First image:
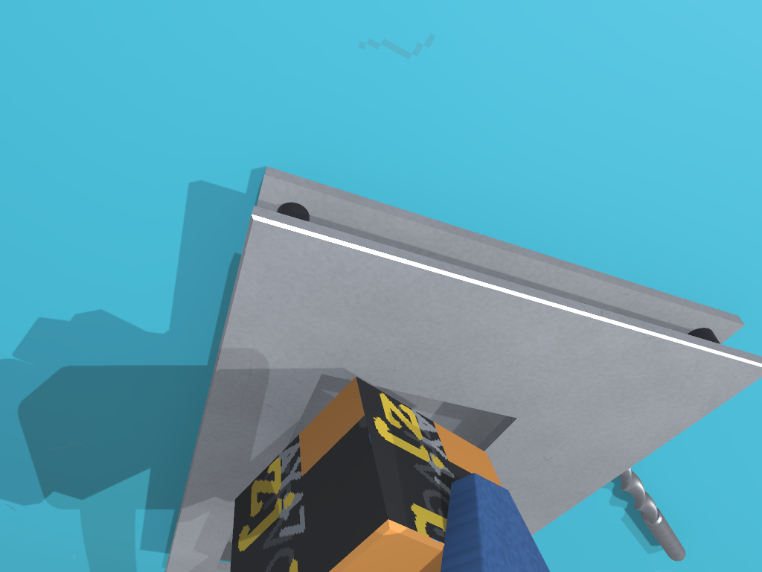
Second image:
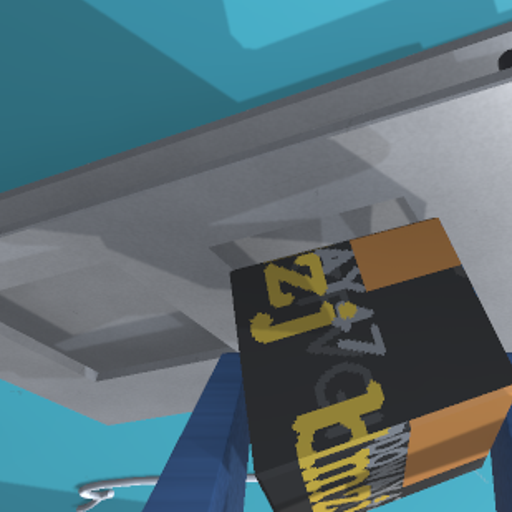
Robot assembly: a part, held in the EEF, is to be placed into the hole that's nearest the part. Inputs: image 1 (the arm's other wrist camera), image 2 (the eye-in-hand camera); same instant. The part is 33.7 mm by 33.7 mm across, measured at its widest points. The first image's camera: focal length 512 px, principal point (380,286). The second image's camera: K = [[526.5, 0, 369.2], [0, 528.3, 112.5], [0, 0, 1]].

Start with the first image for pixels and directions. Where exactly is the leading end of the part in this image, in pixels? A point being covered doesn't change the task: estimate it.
(364,472)

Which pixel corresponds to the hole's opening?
(386,448)

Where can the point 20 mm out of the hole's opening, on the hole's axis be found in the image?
(386,553)

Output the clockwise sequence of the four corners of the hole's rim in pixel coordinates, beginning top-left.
(321,373), (517,418), (433,502), (273,474)

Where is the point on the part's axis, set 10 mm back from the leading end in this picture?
(373,518)

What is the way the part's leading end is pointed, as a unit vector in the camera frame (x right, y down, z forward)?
[-0.19, -0.48, 0.85]

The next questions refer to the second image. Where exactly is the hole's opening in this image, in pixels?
(346,276)

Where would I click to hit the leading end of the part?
(341,295)

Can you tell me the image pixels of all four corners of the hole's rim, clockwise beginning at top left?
(207,247), (403,196), (468,302), (305,334)

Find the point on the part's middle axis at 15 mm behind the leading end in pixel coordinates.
(366,379)

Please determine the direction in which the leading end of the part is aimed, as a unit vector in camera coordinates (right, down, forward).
[-0.30, -0.64, 0.71]

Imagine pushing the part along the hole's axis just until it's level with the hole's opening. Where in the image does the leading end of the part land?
(343,261)

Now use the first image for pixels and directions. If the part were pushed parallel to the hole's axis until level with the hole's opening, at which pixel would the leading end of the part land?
(365,439)

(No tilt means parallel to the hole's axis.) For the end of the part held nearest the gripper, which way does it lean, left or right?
right

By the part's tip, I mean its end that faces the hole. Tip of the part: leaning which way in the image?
Left

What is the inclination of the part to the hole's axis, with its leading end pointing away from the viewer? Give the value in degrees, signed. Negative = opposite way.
14

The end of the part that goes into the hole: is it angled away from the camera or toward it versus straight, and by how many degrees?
Away from the camera, 14°

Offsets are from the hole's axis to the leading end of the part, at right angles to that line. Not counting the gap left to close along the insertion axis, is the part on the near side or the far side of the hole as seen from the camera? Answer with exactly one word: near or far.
near

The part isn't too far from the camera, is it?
No, it isn't.

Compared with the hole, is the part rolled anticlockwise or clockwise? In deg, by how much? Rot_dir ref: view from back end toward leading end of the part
23° clockwise

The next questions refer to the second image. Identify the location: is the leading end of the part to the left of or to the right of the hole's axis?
Left

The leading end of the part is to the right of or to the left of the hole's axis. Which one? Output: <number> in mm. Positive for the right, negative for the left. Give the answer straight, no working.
-0.8
